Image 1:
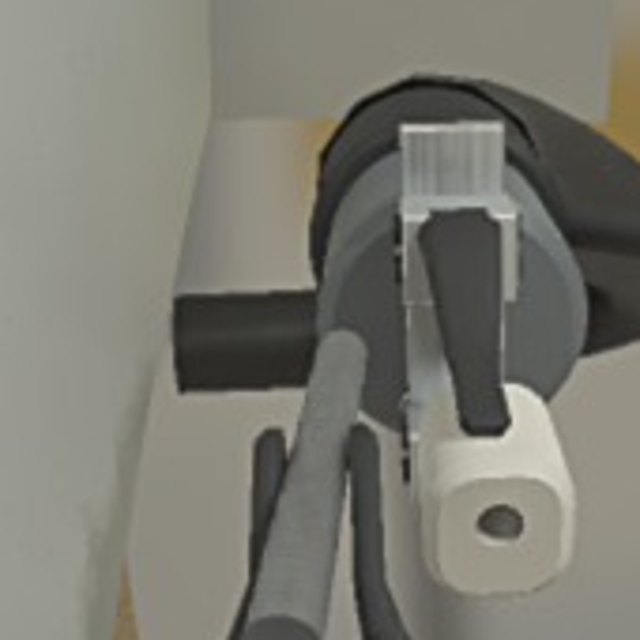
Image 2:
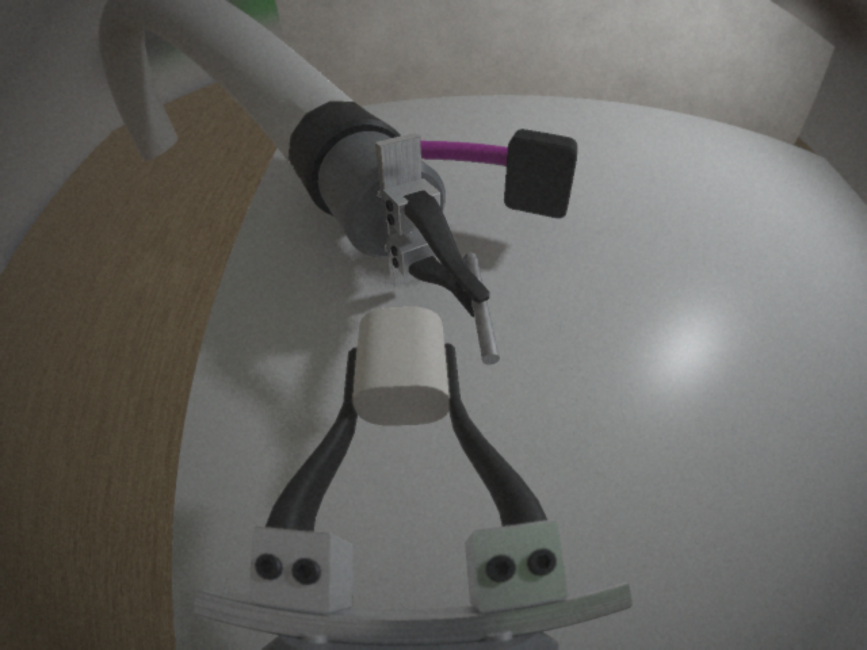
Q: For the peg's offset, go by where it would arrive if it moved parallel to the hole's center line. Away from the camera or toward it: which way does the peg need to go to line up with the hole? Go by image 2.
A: toward
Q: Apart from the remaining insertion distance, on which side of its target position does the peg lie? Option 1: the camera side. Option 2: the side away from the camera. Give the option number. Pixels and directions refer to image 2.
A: 2
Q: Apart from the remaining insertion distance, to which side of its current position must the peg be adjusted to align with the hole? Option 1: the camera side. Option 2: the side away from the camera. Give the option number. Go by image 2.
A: 1
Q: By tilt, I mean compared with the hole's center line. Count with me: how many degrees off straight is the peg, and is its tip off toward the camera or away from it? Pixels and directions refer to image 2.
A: 2 degrees, toward the camera.
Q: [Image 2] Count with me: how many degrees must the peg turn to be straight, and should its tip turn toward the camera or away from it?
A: 2 degrees, away from the camera.
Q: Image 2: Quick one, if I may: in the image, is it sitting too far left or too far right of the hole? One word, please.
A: right
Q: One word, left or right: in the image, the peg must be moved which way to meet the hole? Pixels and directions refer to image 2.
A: left
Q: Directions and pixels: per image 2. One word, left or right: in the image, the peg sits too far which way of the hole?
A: right
